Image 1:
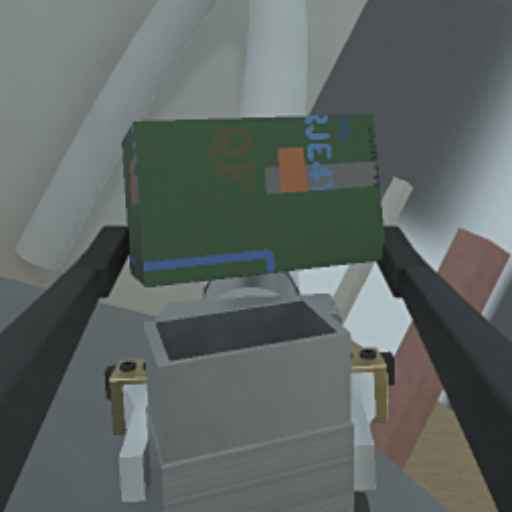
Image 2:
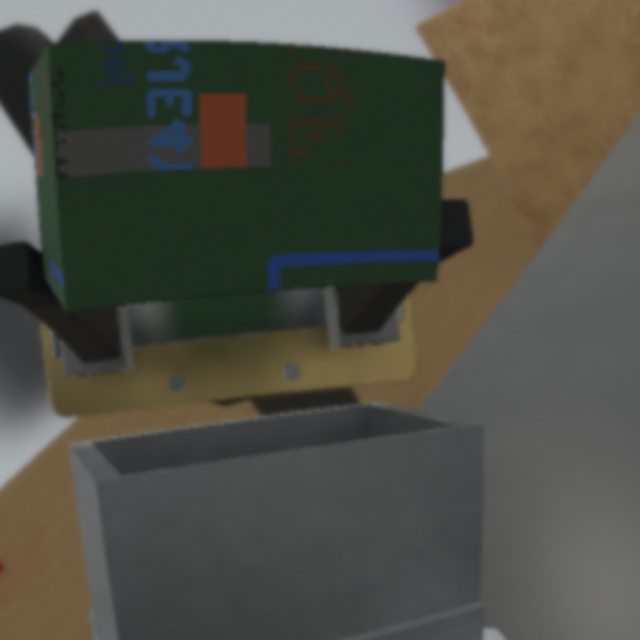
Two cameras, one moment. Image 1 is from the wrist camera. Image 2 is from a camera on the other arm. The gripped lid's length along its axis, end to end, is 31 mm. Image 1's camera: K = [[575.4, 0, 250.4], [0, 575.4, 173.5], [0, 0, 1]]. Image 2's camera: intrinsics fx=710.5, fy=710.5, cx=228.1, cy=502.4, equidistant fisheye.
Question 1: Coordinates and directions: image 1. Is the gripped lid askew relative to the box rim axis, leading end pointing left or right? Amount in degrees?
Right, 3°
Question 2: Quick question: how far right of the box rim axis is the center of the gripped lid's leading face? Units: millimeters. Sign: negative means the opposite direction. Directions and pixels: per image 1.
2.5
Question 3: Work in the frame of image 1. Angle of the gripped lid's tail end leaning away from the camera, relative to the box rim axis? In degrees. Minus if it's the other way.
13
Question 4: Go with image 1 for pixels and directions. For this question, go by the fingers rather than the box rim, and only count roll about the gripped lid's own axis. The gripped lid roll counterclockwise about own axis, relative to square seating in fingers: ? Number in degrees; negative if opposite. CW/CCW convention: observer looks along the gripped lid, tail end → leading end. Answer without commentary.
17
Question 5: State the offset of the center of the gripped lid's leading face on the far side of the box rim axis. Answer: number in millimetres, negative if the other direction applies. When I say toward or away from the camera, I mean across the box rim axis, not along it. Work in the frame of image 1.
-15.4
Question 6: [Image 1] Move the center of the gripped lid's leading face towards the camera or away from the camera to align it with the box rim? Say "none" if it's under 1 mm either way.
Away
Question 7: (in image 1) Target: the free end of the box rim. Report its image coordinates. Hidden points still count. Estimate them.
(243, 327)
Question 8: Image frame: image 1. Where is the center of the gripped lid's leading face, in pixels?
(252, 268)
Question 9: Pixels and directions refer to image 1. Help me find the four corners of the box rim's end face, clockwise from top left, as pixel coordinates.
(143, 322), (309, 297), (351, 333), (157, 366)
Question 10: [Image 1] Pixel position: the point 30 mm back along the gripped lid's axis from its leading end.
(241, 134)
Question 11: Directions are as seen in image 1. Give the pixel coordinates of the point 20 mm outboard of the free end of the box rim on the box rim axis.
(241, 251)
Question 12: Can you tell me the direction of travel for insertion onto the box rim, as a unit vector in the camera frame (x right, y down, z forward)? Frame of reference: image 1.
[0.03, 0.99, 0.16]
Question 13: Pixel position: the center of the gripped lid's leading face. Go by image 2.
(231, 273)
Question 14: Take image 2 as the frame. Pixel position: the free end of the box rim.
(269, 432)
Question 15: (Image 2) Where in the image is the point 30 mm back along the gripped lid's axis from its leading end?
(227, 65)
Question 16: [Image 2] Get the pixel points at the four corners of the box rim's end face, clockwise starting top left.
(68, 443), (380, 401), (483, 425), (95, 482)
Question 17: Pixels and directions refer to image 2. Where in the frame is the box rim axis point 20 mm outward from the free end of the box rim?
(257, 273)
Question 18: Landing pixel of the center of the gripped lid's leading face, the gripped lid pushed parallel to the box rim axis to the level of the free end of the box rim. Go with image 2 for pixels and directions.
(242, 416)
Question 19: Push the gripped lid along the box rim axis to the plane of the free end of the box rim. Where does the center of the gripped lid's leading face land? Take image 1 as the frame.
(254, 355)
